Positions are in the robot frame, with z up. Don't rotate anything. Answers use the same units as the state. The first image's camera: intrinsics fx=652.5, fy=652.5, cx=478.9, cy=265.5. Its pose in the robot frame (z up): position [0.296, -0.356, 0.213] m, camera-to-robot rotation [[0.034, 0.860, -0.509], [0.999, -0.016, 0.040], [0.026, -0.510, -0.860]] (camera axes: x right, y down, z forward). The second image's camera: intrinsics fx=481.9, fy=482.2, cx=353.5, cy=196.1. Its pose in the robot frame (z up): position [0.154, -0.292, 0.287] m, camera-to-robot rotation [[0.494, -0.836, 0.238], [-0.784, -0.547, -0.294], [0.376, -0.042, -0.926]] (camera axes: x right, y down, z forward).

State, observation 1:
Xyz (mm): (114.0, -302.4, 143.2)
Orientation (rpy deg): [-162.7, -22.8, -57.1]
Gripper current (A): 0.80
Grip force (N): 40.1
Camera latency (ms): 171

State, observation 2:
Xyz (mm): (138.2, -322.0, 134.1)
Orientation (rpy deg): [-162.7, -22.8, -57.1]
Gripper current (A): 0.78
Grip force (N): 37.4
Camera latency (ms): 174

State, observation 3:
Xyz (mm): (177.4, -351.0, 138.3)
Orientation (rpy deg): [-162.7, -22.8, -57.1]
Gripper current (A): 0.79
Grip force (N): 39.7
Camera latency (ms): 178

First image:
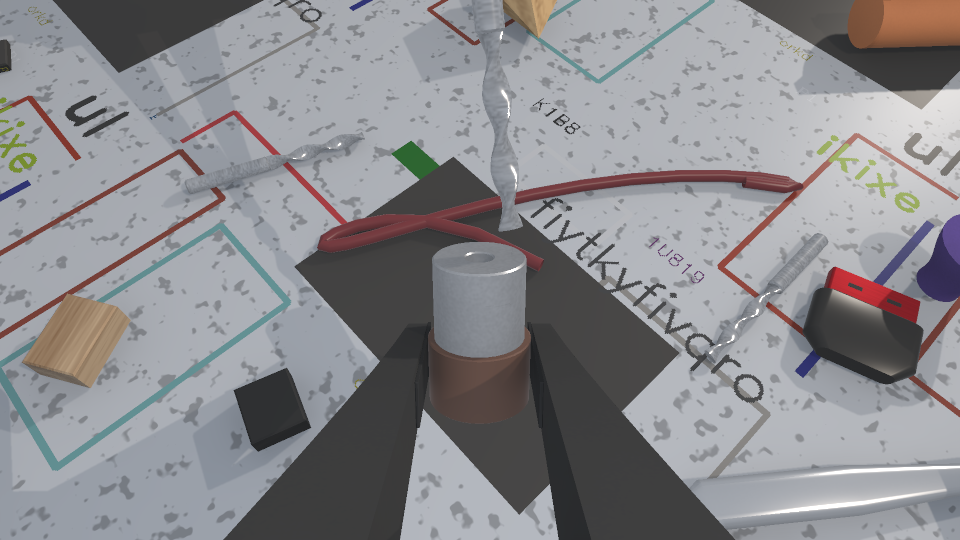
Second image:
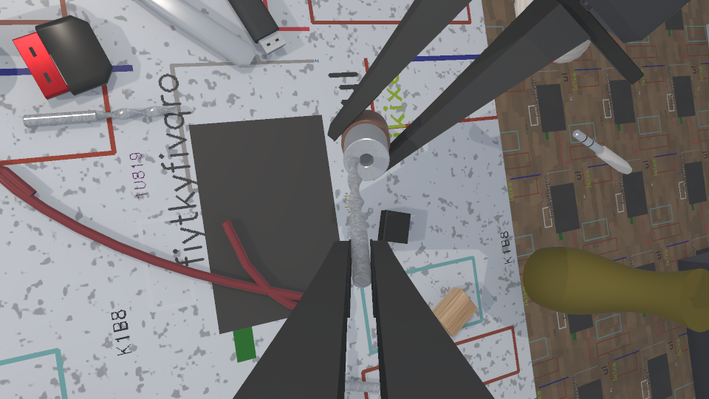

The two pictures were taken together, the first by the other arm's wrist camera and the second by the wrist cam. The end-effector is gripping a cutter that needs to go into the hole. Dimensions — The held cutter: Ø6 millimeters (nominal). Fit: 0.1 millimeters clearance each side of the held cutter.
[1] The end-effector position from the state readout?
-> (177.4, -351.0, 138.3)
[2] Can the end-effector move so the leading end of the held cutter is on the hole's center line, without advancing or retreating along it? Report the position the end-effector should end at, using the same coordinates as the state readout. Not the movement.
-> (177.9, -357.8, 138.7)
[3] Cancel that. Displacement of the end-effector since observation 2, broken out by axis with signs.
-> (39.2, -29.0, 4.2)
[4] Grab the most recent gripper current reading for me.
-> 0.79 A
